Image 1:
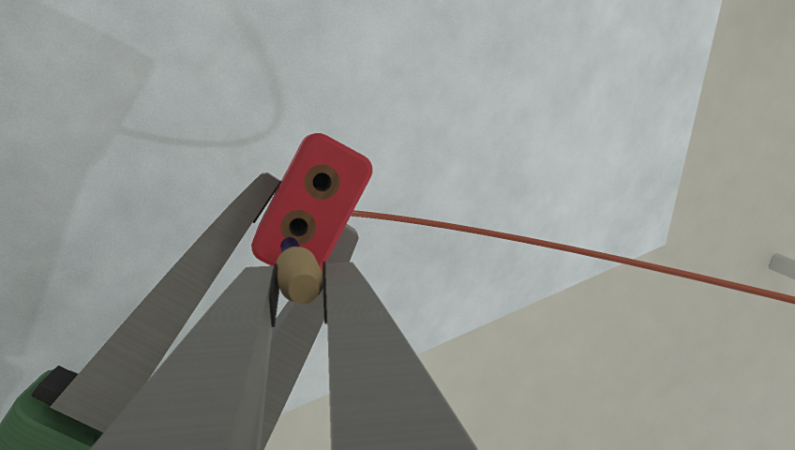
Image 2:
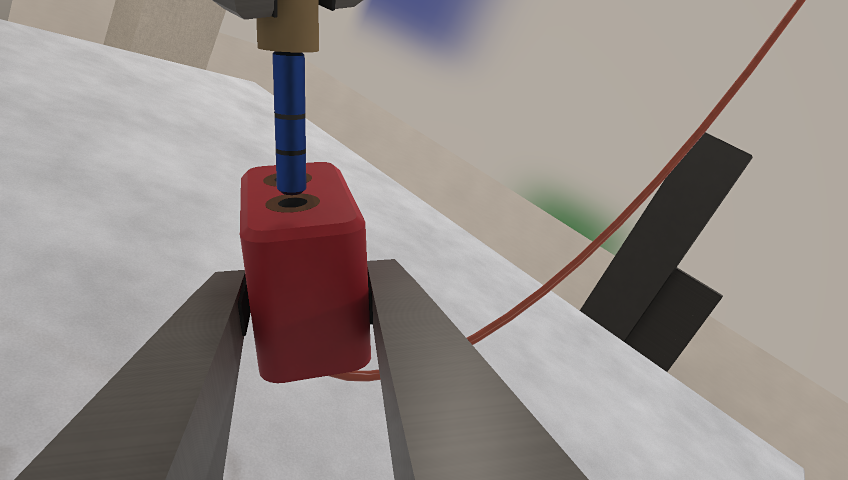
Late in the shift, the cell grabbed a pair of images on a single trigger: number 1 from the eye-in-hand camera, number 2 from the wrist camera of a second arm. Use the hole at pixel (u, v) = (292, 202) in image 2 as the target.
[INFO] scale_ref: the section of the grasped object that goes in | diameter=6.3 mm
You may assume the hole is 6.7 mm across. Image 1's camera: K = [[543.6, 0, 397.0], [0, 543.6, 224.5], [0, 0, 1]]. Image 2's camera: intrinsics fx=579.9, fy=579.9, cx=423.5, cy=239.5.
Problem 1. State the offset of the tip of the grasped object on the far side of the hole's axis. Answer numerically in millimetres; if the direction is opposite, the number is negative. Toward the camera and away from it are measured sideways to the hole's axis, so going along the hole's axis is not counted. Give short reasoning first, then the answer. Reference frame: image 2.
Leading end at (291, 192), hole at (292, 202)
Gap along the axis ≈ 4.9 mm
Pushed straight in, it lands at (293, 212)
Its miss has a component of 10.0 px closer to the camera
Scale that way ≈ 1.54 px/mm
Offset = 10.0 / 1.54 = 6.5 mm
So: -6.5
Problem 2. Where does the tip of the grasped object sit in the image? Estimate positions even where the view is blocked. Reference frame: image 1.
(289, 245)
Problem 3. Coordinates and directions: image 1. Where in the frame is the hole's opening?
(298, 227)
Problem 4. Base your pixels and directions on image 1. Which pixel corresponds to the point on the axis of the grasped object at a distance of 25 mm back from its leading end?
(295, 262)
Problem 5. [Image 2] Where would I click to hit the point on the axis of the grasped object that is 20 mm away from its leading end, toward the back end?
(289, 99)
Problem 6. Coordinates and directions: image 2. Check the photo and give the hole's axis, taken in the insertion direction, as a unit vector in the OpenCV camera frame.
[0.00, 0.91, 0.41]
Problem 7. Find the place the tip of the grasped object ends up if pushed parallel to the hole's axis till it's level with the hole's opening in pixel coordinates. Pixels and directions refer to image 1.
(289, 243)
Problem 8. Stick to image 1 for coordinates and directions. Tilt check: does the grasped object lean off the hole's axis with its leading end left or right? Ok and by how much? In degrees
4° left
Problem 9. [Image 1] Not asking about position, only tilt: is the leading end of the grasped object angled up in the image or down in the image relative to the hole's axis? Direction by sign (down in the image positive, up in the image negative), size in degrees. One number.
-1
